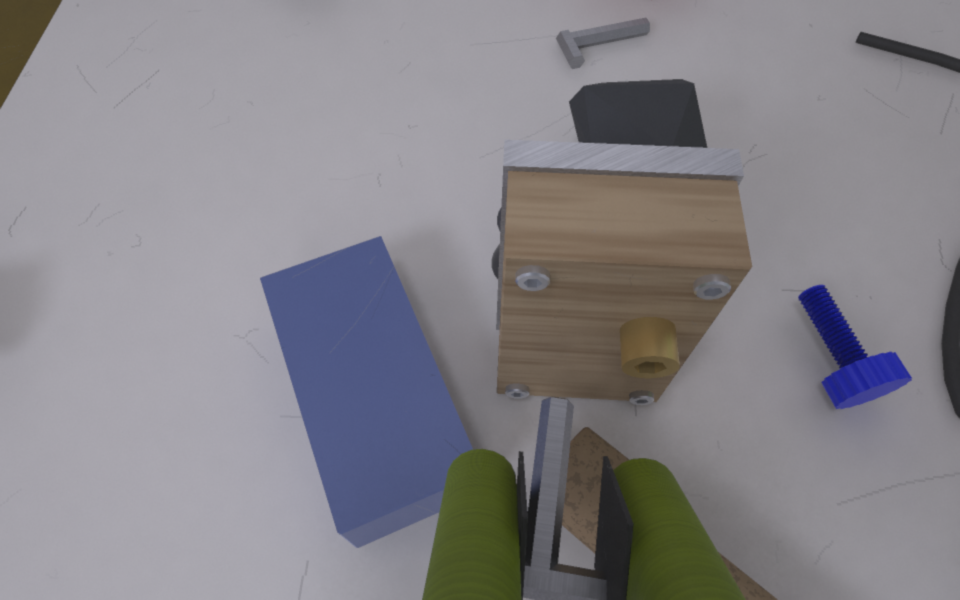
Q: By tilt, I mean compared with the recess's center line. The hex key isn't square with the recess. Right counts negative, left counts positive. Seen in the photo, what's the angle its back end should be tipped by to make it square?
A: -6°

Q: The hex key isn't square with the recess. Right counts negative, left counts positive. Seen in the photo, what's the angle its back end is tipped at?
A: 6°

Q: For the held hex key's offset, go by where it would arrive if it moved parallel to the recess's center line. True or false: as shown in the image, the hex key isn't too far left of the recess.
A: False

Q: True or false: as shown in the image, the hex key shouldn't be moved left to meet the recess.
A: True

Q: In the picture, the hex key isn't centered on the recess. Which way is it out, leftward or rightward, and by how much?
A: Leftward, 18.6 mm

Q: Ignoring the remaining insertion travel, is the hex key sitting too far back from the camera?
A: No.
